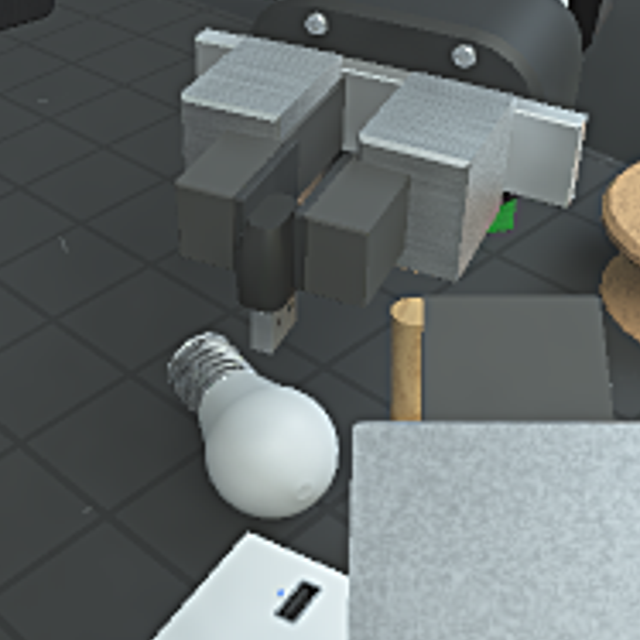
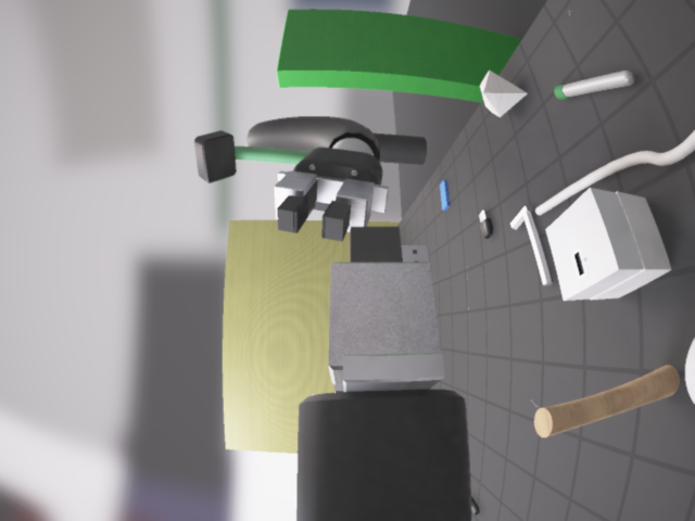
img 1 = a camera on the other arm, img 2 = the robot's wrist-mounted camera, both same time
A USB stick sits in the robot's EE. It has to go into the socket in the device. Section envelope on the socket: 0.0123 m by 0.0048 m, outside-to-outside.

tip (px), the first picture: (274, 334)
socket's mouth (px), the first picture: (298, 601)
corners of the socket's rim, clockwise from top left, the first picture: (303, 581), (319, 588), (293, 622), (276, 614)
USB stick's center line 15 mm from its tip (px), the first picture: (273, 273)
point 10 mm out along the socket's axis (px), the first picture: (296, 575)
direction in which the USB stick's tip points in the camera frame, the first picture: [-0.07, 0.70, 0.71]
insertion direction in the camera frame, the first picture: [-0.02, 0.74, 0.68]
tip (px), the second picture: (428, 260)
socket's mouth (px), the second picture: (579, 263)
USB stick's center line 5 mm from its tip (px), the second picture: (416, 260)
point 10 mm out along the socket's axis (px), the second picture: (565, 263)
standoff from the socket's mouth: 83 mm
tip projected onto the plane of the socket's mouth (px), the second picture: (580, 262)
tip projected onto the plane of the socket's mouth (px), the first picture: (294, 601)
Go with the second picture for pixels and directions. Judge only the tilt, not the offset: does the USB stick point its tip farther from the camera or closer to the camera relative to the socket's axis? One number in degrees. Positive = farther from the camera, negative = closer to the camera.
-4
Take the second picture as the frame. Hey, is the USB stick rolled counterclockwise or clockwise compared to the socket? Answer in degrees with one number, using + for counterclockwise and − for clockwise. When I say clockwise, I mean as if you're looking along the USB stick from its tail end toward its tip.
8
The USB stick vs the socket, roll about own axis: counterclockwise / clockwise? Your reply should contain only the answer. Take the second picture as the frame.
counterclockwise
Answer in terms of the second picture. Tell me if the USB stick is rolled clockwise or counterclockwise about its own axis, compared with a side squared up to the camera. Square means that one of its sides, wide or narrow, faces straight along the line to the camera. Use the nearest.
counterclockwise
